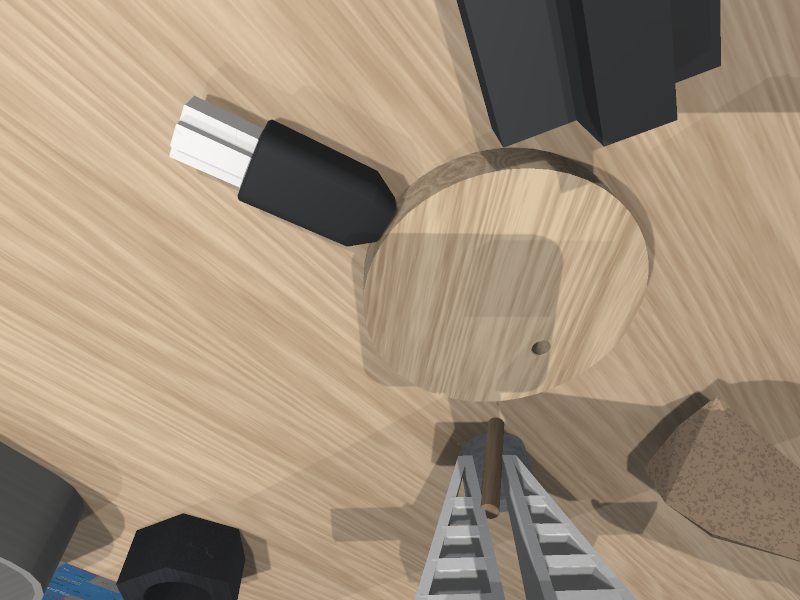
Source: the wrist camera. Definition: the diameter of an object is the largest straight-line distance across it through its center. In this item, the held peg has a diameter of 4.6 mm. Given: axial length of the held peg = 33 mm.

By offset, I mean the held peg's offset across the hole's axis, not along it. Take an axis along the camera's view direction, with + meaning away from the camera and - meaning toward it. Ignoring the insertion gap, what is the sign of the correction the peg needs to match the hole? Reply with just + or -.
-
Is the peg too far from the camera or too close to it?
Too far from the camera, by 19.4 mm.
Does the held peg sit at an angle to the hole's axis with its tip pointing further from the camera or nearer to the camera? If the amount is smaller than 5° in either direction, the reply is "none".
Further
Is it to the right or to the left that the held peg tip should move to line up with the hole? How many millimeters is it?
Right, 17.9 mm
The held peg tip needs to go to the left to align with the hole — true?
No
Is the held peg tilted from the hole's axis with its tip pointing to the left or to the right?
Right
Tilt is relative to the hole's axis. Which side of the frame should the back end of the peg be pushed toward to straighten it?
Right
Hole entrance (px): (541, 348)
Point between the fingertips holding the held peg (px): (485, 460)
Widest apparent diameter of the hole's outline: 19 px
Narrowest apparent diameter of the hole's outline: 13 px
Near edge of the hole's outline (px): (539, 341)
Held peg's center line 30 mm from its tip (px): (489, 503)
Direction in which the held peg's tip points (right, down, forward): [0.21, -0.42, 0.88]
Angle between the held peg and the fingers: 18°
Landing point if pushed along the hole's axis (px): (493, 412)
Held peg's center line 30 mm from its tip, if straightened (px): (520, 520)
